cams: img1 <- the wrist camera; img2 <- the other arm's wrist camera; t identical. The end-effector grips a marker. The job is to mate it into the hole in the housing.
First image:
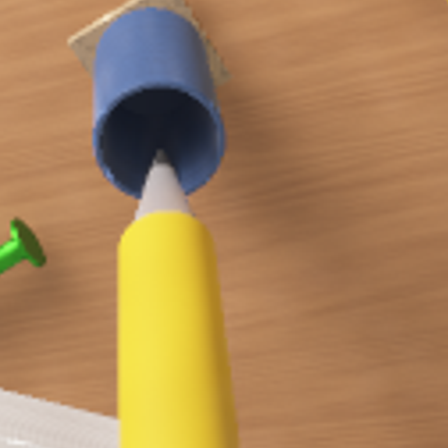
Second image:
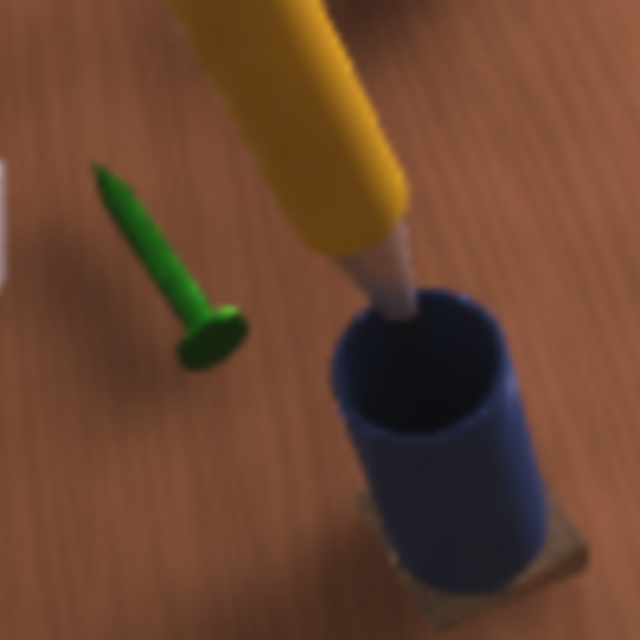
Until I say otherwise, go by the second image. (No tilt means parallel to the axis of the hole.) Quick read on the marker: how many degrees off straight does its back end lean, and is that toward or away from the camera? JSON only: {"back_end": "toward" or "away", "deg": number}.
{"back_end": "away", "deg": 2}
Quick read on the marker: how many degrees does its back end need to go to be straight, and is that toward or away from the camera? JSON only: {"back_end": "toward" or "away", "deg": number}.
{"back_end": "toward", "deg": 2}
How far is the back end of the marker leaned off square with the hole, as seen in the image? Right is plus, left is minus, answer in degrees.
-6°
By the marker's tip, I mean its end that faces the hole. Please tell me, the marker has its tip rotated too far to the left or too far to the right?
Too far to the right.
